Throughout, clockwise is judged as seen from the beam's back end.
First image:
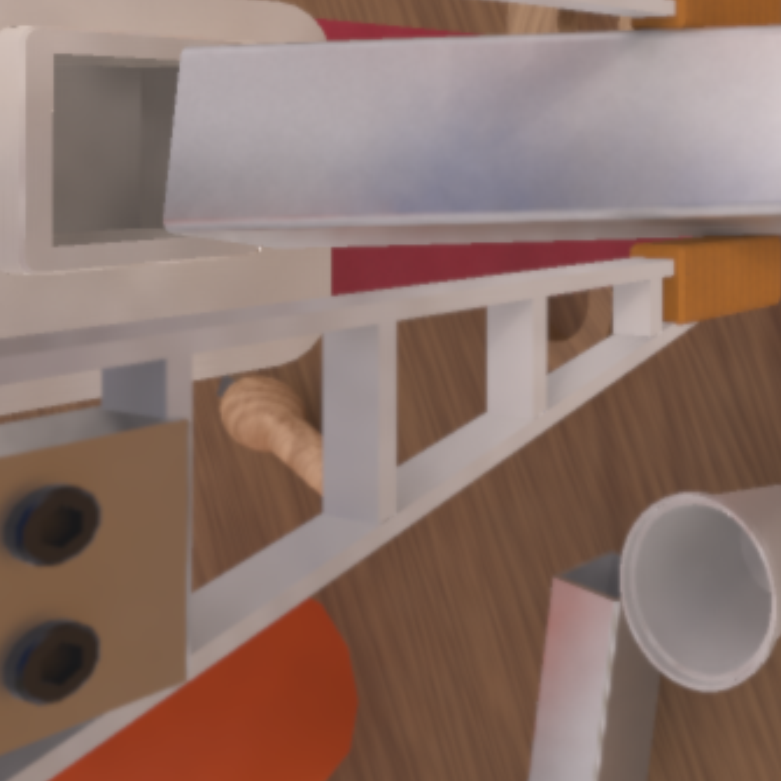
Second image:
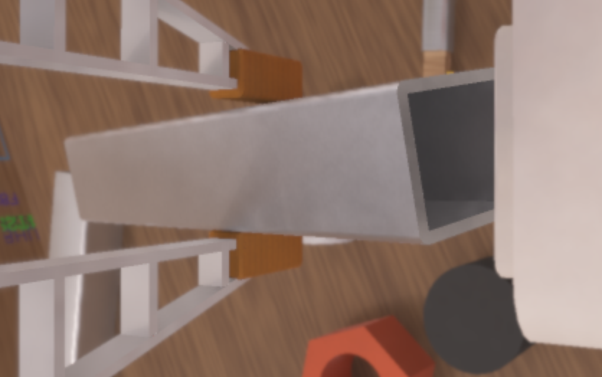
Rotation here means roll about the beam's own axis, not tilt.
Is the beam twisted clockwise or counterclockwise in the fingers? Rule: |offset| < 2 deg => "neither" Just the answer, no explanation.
clockwise
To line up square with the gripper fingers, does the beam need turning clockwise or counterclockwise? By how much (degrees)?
10 deg counterclockwise
